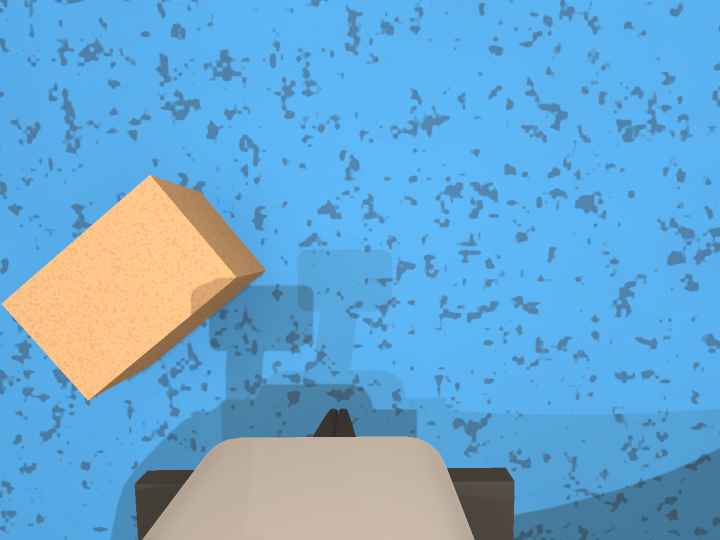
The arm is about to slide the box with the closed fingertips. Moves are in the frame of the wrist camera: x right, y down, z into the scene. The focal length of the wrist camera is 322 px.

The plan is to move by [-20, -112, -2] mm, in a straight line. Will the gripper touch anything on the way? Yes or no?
No

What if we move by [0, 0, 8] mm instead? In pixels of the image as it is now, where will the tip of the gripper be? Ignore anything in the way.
[339, 406]
